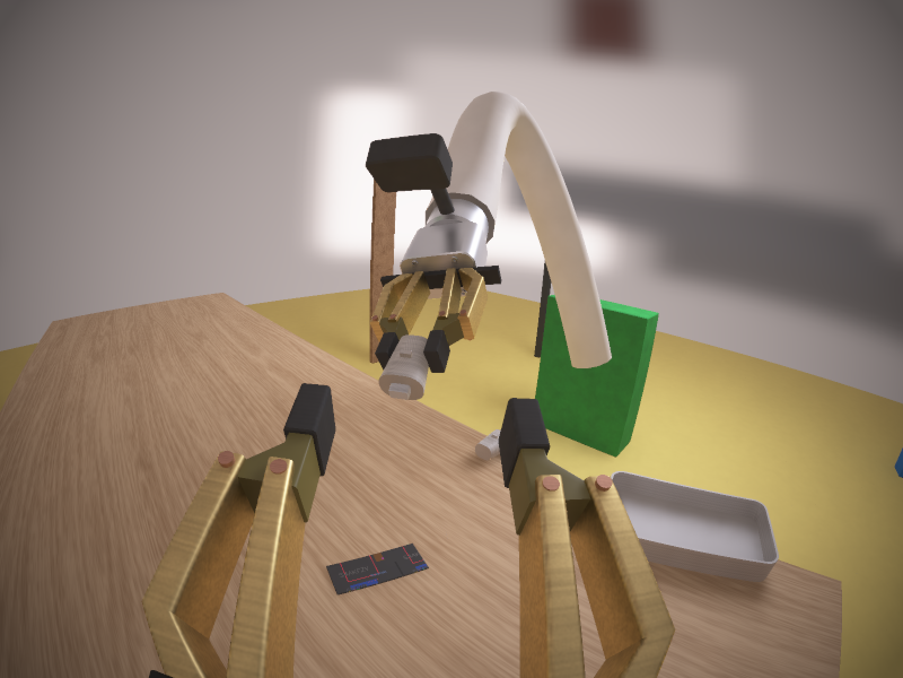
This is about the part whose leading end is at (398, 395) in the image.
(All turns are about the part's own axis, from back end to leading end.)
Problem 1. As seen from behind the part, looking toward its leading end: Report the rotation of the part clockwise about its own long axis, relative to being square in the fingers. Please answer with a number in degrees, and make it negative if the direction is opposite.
-12
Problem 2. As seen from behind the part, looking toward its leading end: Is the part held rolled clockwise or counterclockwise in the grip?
counterclockwise
